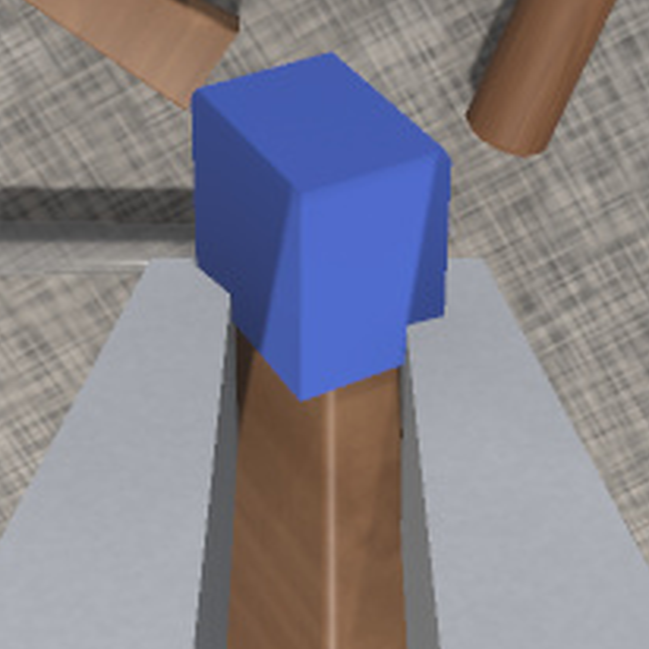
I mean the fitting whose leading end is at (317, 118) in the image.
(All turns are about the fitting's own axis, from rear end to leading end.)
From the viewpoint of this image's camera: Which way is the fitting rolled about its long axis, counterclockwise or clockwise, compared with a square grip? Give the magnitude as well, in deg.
29 degrees counterclockwise

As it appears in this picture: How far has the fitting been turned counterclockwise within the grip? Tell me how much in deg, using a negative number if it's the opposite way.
29

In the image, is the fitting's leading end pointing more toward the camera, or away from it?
toward

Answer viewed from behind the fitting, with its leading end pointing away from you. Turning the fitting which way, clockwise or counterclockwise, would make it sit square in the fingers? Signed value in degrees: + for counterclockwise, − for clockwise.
29
